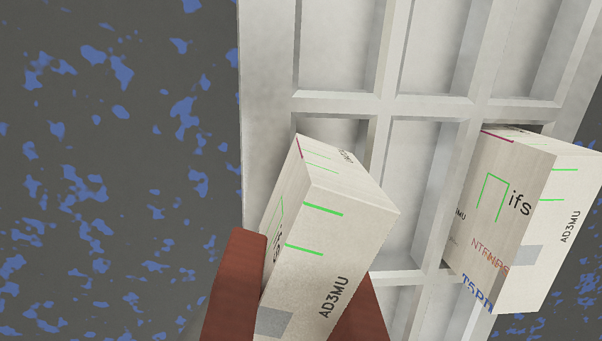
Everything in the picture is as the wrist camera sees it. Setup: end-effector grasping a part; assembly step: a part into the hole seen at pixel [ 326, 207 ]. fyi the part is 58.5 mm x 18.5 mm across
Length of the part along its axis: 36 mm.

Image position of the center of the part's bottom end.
[290, 222]

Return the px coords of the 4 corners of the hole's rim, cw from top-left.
[297, 118], [371, 120], [348, 275], [289, 278]

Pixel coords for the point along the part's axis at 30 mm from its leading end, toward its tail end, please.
[296, 291]

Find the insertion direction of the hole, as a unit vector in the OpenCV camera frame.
[-0.11, -0.38, 0.92]

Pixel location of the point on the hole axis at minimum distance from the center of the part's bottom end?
[330, 219]

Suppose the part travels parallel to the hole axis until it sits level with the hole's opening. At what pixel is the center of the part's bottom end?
[288, 210]

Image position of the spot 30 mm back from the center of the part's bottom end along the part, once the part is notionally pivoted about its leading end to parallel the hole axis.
[299, 292]

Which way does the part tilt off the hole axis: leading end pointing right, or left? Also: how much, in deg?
right, 1.2°

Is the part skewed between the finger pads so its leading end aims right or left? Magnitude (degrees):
left, 3.0°

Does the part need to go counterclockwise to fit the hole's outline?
Yes

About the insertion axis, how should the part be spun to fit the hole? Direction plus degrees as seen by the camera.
CCW 18.7°

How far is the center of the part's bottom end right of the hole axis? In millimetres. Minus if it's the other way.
-13

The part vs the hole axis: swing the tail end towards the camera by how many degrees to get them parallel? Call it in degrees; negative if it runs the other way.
-0.9

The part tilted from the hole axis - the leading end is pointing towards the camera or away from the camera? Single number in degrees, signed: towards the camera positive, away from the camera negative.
-0.9
